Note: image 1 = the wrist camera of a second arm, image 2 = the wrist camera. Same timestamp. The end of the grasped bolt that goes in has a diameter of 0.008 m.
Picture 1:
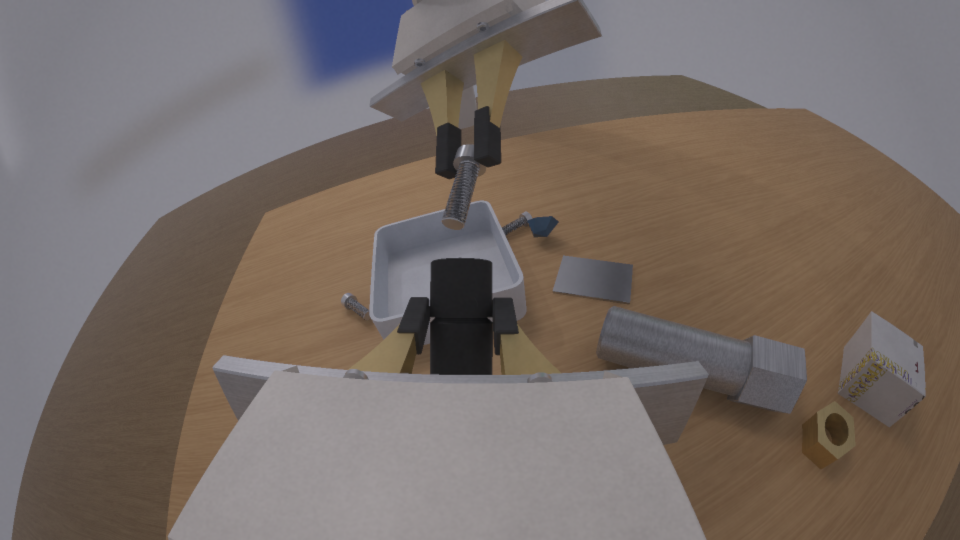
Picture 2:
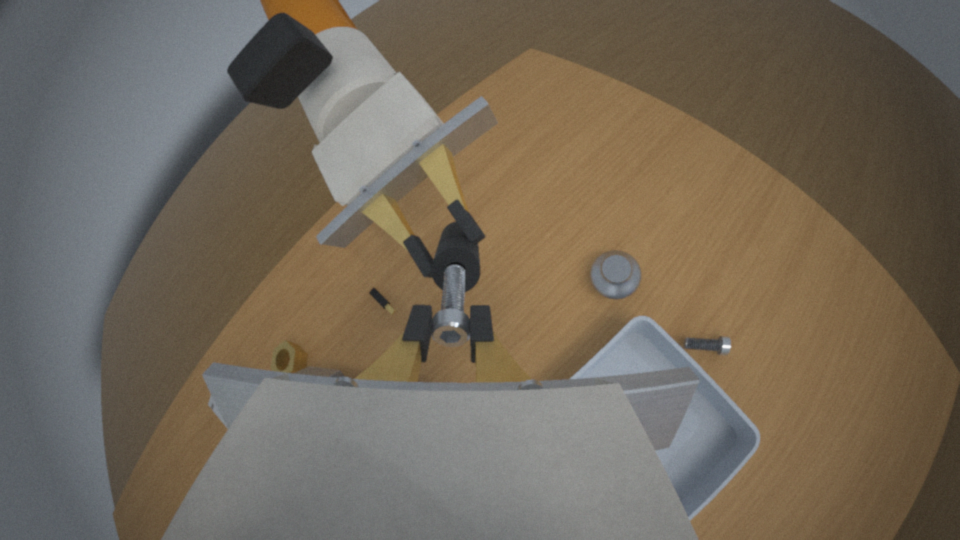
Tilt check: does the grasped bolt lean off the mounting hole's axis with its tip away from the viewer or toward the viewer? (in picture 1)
Toward
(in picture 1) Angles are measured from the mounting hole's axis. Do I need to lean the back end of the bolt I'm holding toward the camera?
Yes.
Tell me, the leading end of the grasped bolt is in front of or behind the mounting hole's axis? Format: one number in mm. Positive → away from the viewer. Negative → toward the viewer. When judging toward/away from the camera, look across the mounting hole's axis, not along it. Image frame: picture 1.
-3.1
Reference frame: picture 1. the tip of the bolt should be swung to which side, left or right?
right
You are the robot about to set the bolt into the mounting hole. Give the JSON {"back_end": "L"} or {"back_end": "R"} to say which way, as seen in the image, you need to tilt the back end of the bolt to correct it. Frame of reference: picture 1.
{"back_end": "L"}
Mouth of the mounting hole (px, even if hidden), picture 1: (461, 262)
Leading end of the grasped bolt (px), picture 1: (452, 224)
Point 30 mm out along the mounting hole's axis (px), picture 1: (462, 178)
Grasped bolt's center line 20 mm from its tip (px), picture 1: (466, 177)
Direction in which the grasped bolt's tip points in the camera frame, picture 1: [-0.21, 0.91, -0.35]
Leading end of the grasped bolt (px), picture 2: (455, 272)
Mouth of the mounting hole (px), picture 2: (455, 271)
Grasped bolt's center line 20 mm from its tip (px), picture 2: (452, 310)
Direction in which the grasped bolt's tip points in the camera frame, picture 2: [-0.01, -0.64, 0.77]
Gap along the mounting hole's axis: 12.2 mm
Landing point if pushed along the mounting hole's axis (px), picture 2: (456, 261)
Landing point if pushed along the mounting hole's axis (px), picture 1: (452, 260)
